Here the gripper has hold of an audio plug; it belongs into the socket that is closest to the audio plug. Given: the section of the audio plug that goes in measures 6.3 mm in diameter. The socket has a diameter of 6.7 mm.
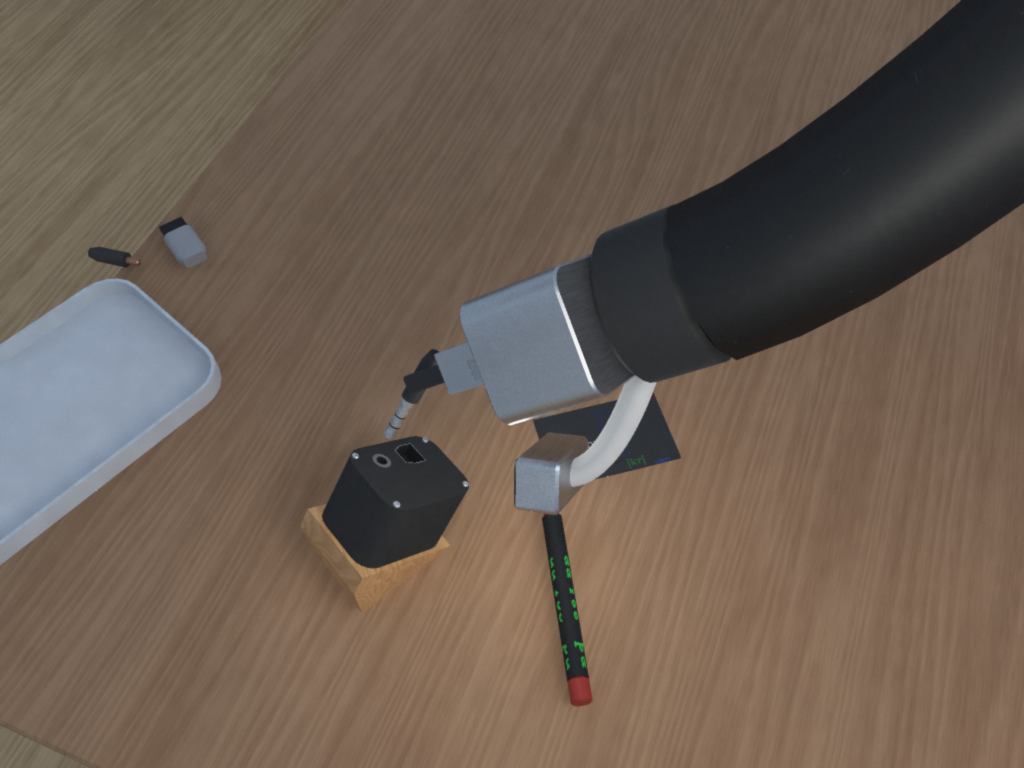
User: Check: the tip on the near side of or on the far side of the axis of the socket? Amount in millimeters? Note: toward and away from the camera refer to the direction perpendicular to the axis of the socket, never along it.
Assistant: near side, 2.3 mm
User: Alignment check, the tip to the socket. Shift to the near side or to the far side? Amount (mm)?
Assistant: far side, 2.3 mm
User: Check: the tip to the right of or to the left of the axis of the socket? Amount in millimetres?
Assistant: left, 3.0 mm
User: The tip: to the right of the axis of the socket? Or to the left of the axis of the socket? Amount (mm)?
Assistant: left, 3.0 mm
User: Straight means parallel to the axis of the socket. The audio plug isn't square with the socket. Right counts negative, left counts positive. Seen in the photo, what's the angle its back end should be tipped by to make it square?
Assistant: 3°
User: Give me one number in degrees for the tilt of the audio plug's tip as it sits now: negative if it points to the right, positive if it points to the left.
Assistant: +3°
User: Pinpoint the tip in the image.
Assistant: [387, 436]
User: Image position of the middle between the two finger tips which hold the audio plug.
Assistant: [414, 381]
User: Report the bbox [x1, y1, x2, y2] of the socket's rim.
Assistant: [376, 456, 387, 464]
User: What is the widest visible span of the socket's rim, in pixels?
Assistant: 12 px
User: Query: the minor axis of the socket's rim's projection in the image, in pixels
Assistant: 7 px
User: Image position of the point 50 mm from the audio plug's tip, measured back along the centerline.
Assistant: [426, 370]
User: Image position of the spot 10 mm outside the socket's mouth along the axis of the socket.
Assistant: [388, 447]
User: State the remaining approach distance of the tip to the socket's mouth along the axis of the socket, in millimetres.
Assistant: 18.3 mm
